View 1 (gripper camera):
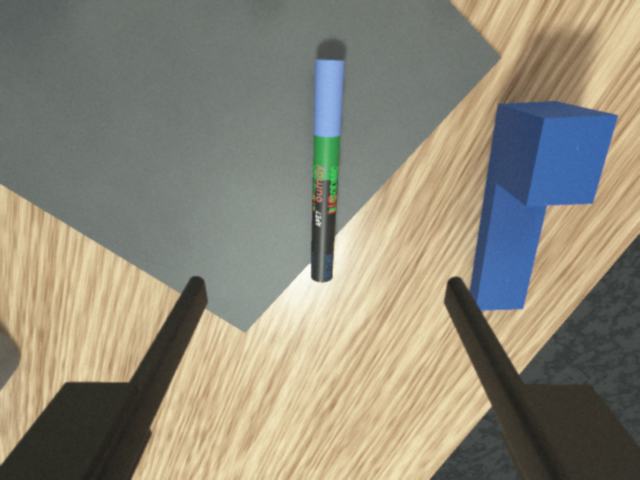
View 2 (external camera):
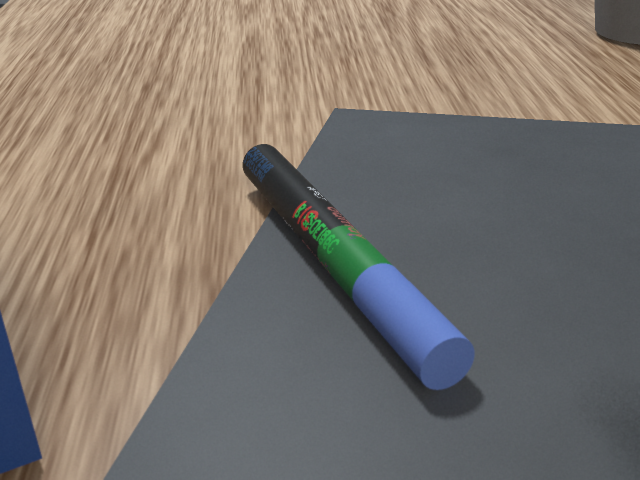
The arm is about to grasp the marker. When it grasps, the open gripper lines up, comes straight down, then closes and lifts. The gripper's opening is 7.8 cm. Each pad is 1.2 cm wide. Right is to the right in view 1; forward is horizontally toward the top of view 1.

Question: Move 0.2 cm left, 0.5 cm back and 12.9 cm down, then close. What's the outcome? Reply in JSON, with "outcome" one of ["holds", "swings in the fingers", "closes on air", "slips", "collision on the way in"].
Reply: {"outcome": "holds"}

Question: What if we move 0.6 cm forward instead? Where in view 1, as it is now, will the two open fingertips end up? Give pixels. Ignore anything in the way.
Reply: [205, 273] and [446, 273]

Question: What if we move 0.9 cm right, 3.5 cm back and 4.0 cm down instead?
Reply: [259, 304] and [428, 304]

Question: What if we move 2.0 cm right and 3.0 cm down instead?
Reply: [278, 247] and [473, 247]

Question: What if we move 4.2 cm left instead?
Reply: [83, 288] and [317, 289]

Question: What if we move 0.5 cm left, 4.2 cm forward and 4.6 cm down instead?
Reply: [212, 131] and [412, 130]

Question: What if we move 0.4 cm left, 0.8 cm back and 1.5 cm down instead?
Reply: [211, 286] and [419, 287]

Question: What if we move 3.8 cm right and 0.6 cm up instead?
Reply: [321, 301] and [570, 302]

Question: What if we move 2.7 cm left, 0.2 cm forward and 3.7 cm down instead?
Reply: [166, 235] and [353, 235]
